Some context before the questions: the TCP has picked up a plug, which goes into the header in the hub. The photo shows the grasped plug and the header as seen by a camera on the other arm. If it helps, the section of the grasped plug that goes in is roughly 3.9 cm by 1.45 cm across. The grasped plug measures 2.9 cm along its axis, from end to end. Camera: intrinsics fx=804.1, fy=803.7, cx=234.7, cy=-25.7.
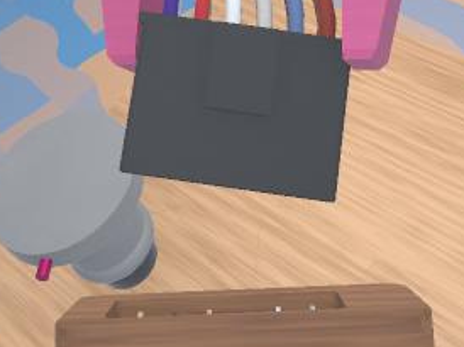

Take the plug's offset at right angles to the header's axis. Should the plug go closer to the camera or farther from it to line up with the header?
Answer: Closer
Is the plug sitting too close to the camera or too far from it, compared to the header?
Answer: Too far
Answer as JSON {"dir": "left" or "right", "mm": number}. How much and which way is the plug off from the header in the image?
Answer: {"dir": "right", "mm": 1.0}
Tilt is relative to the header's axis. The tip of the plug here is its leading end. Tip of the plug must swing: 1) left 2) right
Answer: 2
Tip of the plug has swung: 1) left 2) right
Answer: 1
